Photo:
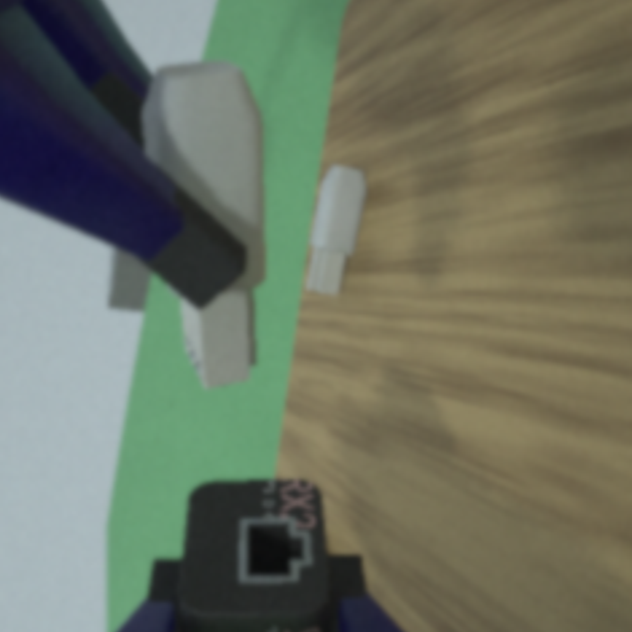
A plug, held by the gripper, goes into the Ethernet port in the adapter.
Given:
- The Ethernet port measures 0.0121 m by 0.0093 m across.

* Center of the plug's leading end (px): (216, 365)
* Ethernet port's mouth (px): (268, 549)
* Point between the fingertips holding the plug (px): (228, 243)
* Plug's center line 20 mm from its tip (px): (208, 241)
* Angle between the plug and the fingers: 42 degrees
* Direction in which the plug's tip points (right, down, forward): [0.01, 0.74, 0.67]
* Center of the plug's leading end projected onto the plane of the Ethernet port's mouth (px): (227, 505)
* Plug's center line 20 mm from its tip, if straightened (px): (208, 241)

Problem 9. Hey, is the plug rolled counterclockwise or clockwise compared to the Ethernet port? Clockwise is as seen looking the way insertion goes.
Counterclockwise

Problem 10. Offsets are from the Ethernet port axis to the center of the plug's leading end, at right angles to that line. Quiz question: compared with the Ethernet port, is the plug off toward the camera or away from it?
Away from it

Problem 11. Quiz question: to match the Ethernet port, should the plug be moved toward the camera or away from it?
Toward it

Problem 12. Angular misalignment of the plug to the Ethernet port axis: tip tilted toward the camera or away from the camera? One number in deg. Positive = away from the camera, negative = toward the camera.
0
